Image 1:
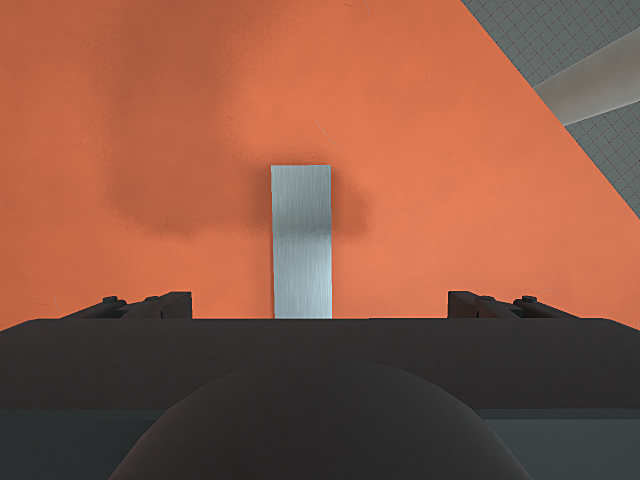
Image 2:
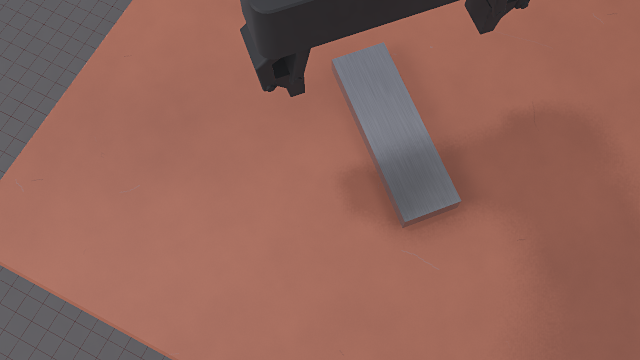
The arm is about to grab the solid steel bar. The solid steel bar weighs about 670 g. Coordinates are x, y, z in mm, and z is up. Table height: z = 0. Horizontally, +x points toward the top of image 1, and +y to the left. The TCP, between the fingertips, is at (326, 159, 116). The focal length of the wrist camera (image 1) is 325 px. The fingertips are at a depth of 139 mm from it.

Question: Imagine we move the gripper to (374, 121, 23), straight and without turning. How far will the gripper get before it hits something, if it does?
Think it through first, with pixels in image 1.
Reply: Path of the gripper's tip: (319, 317) to (373, 204)
Height above the table: 116 mm to 23 mm
Nothing is in the way.
Answer: All the way
